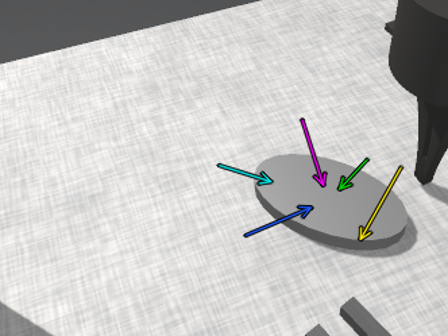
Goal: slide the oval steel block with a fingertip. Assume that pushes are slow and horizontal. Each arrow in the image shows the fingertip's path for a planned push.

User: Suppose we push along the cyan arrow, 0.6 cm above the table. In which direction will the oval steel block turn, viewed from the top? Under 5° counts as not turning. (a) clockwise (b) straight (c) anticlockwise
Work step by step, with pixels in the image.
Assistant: The push goes from (218, 165) to (270, 181).
In the image, it goes mostly right.
The center of mass is at (327, 199).
The push's line passes through the center of mass.
Pushing right, through the center of mass, slides it with almost no turn.
Answer: b
